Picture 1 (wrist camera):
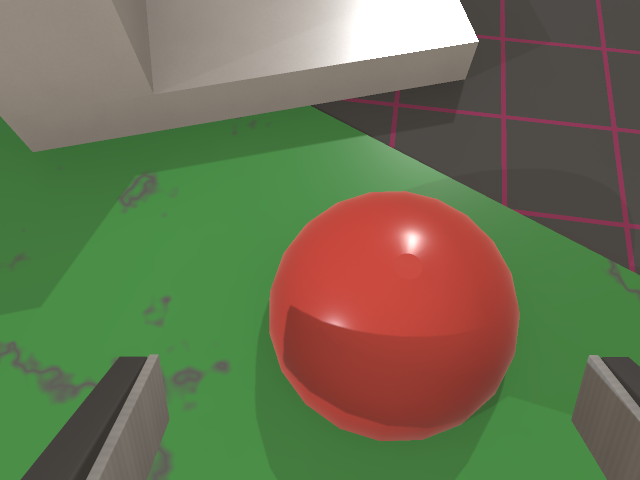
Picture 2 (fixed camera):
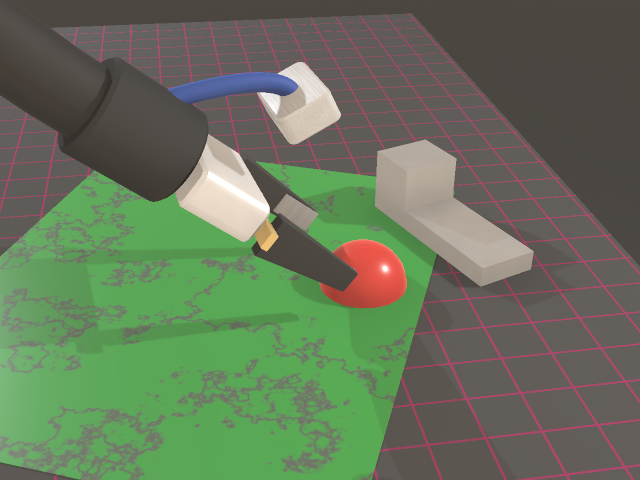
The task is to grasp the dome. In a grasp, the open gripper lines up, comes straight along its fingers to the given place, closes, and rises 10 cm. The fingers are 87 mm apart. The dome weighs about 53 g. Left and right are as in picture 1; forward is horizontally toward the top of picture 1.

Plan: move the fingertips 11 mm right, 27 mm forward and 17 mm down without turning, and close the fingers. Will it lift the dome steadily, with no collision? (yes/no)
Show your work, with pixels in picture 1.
Open fingertips: (238, 292) and (569, 293)
Their height above the table: 15 mm
Way in: clear.
The fingers overlap it by 26 mm from their tips.
Width at the pads: 65 mm
Once gripped, the pads press on it about 15° from head-on.
Weight: about 53 g
Center of mass: (395, 297)
The pads can hold that.
Answer: yes
